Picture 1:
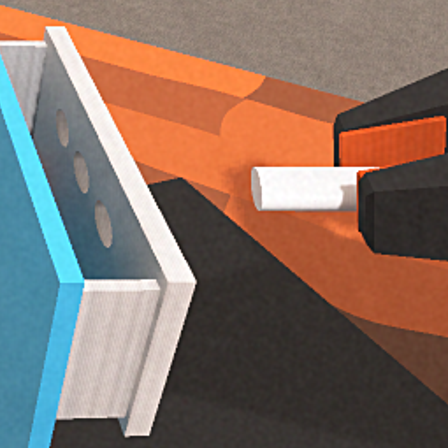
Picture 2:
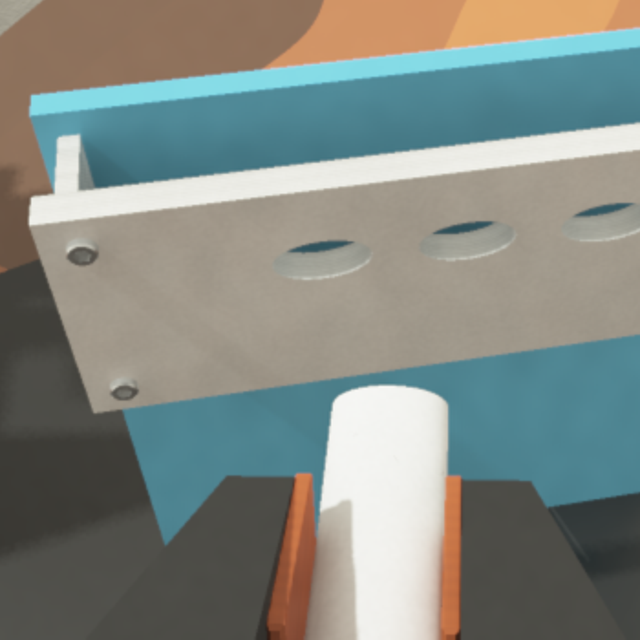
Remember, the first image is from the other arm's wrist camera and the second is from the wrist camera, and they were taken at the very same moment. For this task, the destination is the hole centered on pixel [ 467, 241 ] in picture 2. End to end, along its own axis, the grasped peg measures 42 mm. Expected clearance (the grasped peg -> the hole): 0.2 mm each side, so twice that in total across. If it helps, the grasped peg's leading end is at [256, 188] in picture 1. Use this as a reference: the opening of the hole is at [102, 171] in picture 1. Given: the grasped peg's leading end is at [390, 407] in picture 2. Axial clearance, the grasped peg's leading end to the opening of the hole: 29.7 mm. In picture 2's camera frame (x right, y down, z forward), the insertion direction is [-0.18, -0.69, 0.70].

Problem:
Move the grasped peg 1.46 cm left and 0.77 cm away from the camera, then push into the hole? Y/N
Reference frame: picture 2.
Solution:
No. That move goes the wrong way. Tilt the grasped peg's back end 11° right and 9° away from the camera, pivoting on its tip. Shift the grasped peg 1.46 cm right and 0.77 cm away from the camera. Then slide it straight in.
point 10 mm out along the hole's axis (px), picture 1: [144, 171]
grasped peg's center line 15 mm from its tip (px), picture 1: [328, 188]
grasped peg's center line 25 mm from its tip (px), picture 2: [377, 592]
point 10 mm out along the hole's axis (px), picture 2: [482, 294]
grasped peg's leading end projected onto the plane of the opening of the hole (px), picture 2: [356, 228]
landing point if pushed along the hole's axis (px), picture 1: [124, 189]
